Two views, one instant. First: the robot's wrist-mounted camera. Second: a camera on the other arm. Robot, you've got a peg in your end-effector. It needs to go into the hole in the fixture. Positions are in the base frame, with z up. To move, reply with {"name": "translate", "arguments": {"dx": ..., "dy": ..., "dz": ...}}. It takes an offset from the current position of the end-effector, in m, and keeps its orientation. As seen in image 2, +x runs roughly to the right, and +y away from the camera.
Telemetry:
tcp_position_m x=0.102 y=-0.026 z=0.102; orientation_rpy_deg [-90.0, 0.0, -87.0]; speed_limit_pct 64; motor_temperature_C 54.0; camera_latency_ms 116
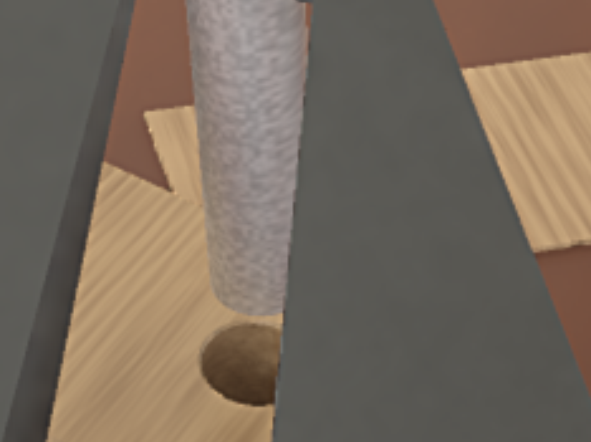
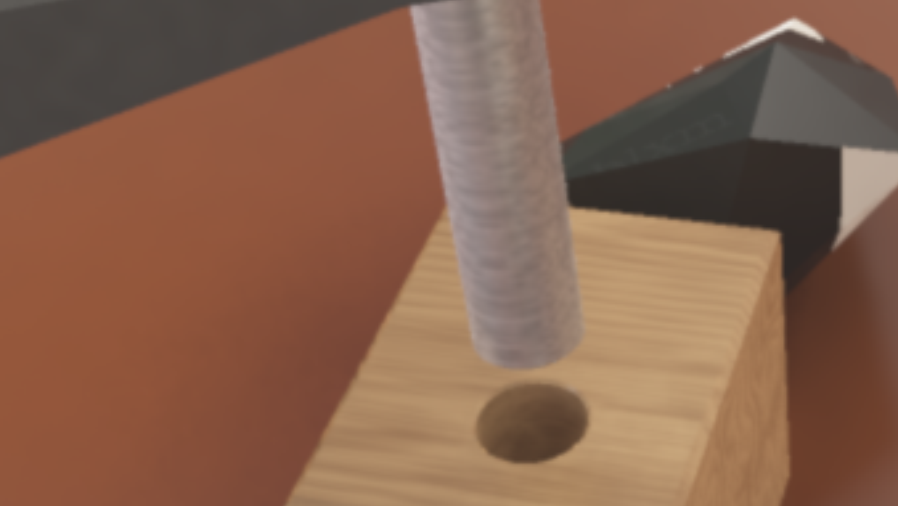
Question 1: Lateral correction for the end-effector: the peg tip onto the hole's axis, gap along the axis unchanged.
{"name": "translate", "arguments": {"dx": -0.001, "dy": 0.000, "dz": 0.000}}
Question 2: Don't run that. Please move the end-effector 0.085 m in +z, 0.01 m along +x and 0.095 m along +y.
{"name": "translate", "arguments": {"dx": 0.010, "dy": 0.095, "dz": 0.085}}
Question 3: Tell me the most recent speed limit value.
64%
